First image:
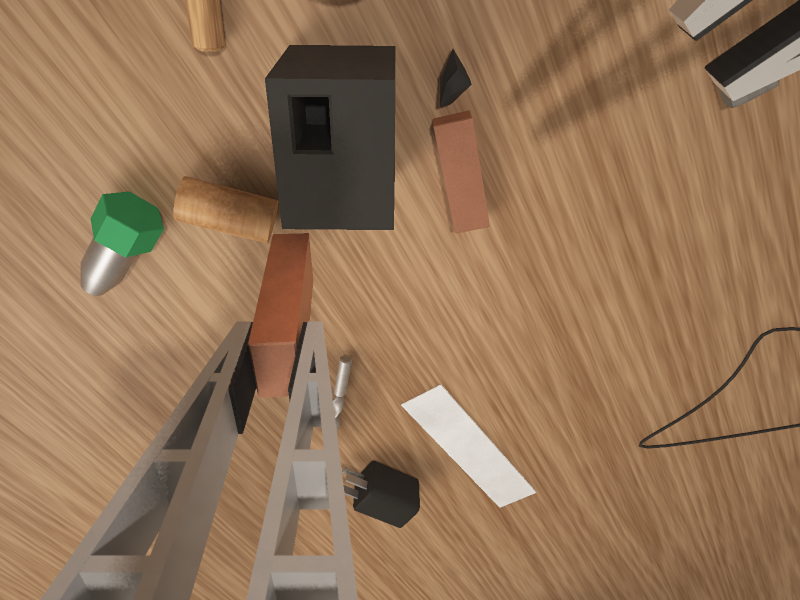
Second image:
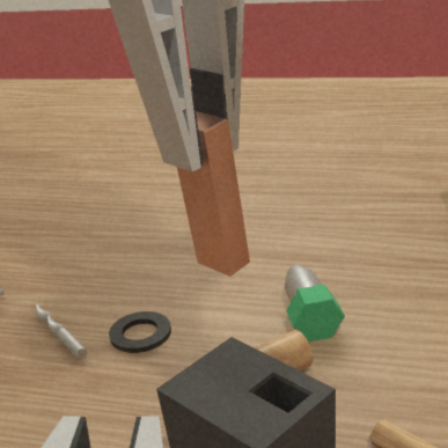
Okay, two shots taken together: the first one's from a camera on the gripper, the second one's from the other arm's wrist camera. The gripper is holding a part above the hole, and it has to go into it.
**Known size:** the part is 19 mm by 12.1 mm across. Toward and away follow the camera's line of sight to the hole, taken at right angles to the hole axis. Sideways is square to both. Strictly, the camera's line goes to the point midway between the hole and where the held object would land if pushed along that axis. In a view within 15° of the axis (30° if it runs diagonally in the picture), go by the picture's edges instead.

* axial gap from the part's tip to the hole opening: 54.6 mm
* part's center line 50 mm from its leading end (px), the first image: (280, 347)
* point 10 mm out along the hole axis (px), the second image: (279, 374)
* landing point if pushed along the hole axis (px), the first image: (312, 192)
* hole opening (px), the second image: (280, 392)
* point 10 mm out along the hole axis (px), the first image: (308, 133)
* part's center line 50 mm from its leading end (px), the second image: (202, 148)
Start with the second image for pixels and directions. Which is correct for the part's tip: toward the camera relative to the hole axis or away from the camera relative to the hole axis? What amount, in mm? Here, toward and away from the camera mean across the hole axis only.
away, 21.8 mm
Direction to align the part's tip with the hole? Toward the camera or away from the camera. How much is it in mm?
toward, 21.8 mm
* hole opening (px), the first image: (311, 125)
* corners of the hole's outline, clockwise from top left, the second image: (251, 391), (273, 374), (309, 393), (288, 411)
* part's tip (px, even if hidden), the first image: (293, 257)
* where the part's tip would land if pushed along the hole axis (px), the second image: (236, 365)
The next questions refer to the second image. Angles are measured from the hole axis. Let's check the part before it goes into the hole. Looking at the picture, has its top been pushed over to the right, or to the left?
Left
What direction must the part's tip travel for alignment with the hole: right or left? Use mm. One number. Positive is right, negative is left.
18.7
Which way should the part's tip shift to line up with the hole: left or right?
right
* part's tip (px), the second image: (223, 263)
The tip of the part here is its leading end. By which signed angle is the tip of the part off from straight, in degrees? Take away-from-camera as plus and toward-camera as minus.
+3°
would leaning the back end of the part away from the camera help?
yes
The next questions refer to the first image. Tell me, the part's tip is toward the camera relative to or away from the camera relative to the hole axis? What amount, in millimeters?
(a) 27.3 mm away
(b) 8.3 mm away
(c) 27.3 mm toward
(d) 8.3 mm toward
a
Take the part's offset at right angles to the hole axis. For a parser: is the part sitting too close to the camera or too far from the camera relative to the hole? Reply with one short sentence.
It is too far from the camera.
